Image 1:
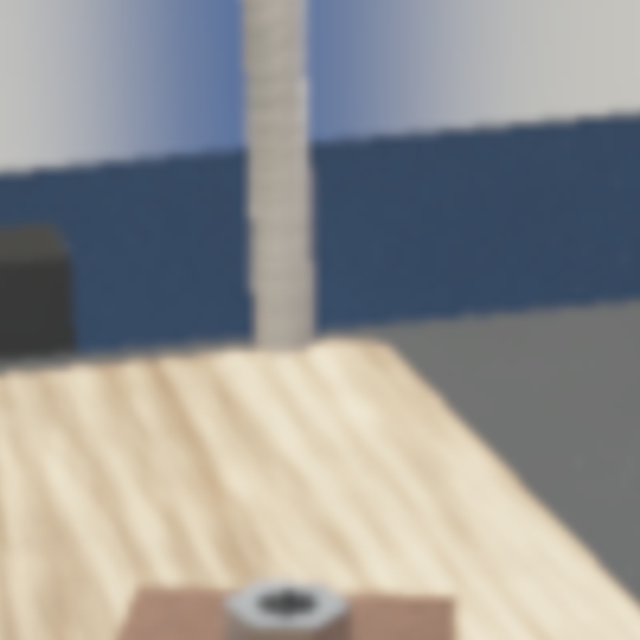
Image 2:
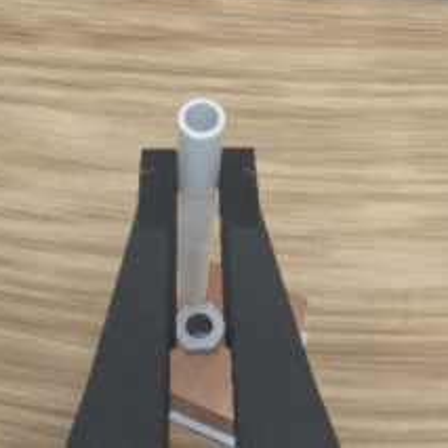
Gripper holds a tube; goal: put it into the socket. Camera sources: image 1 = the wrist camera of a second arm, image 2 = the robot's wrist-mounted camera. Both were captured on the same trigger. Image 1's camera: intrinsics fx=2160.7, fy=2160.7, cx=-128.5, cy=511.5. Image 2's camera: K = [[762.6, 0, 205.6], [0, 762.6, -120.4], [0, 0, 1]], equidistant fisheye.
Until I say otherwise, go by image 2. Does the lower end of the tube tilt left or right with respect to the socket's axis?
Left
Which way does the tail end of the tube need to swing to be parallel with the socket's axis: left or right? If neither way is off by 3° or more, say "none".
Left
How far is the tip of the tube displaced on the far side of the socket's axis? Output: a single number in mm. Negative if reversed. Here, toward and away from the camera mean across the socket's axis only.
-0.4
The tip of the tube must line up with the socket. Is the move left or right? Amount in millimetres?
0.0 mm
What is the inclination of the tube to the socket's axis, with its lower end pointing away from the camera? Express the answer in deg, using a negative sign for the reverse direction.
1
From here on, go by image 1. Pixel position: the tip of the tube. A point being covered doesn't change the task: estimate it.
[285, 347]
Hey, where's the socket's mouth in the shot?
[287, 603]
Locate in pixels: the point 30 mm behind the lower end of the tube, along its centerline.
[275, 89]
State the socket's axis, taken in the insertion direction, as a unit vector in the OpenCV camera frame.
[0.08, 0.93, 0.37]
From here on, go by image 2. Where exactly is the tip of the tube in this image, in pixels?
[191, 293]
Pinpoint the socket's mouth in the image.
[199, 326]
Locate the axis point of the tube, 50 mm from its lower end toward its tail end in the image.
[196, 216]
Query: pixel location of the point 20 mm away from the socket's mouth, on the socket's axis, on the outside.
[194, 306]
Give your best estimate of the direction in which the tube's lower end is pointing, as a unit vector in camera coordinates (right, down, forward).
[-0.03, 0.74, 0.67]
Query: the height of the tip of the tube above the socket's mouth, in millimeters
32.9 mm
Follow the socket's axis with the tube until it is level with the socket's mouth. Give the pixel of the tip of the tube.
[199, 327]
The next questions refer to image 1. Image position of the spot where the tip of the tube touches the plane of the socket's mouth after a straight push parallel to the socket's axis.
[289, 602]
